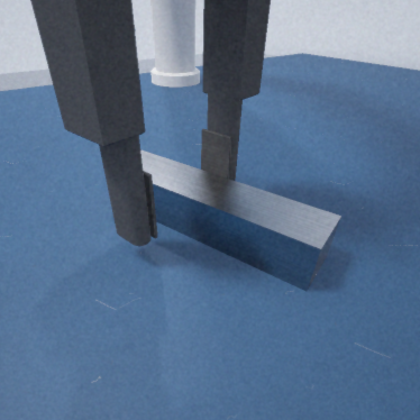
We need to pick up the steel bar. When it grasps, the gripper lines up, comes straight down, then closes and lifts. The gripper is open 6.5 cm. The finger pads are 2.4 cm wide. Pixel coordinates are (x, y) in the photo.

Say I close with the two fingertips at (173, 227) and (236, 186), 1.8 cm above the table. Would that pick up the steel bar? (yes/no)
yes
